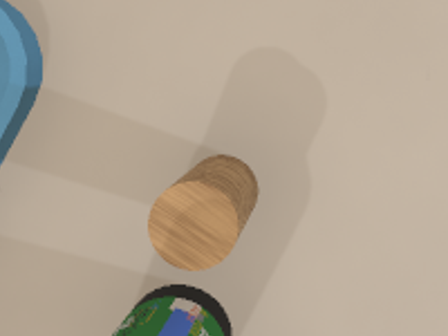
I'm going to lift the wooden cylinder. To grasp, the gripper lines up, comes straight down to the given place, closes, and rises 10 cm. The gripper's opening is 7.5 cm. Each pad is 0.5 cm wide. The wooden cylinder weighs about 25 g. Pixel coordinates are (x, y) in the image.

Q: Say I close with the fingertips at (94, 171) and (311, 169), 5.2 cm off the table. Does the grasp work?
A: No
